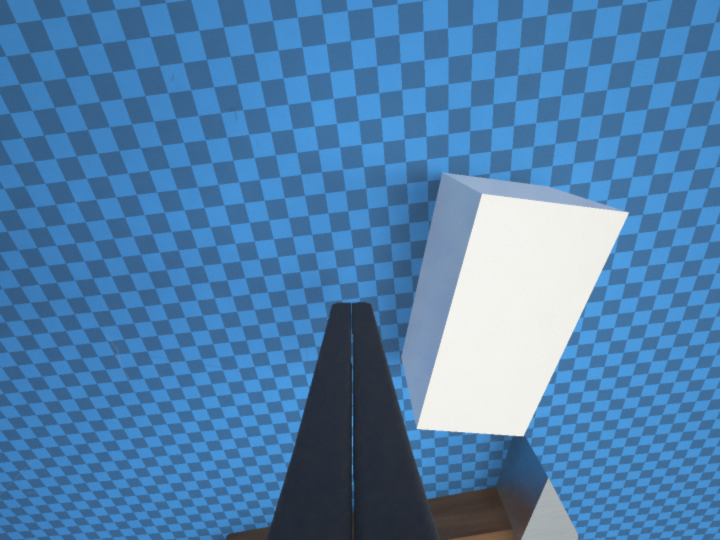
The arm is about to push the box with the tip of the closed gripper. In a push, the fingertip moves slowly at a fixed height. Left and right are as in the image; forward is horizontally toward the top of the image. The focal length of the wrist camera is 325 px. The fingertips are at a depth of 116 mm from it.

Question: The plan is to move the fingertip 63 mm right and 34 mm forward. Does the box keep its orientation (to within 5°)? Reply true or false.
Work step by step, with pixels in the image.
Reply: The push goes from (351, 306) to (548, 212).
In the image, it goes mostly right.
The center of mass is at (483, 305). Projected to the push's height, it's at (492, 318).
The push's line passes above the center of mass.
Pushing right, above the center of mass, turns it clockwise.
Answer: false

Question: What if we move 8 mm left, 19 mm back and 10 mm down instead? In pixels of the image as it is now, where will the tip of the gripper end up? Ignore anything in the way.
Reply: (332, 333)

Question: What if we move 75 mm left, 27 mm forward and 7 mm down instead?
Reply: (127, 228)

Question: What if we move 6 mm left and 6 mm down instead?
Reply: (336, 298)

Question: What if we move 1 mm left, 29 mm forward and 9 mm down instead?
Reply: (348, 219)

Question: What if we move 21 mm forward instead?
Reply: (351, 252)

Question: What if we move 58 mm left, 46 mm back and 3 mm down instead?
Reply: (214, 399)

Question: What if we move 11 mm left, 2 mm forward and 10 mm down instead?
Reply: (322, 289)
